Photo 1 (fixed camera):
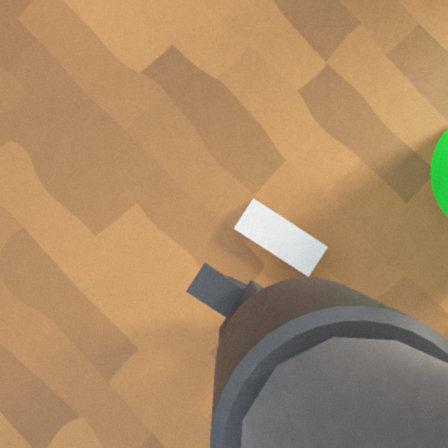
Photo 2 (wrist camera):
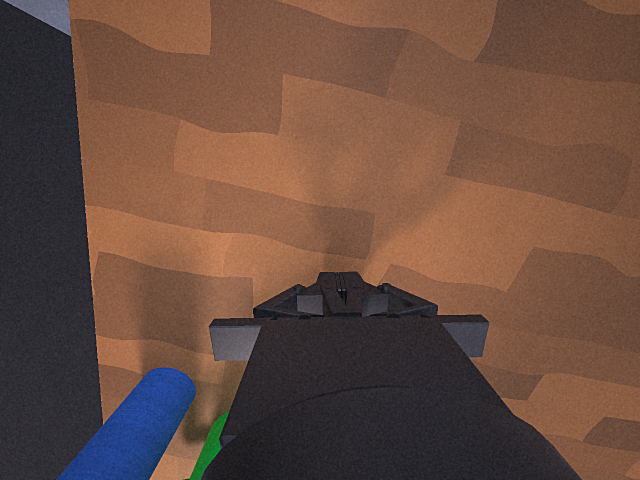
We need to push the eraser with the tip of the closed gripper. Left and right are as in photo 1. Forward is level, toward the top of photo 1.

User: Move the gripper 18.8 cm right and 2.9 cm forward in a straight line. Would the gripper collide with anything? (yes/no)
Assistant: yes
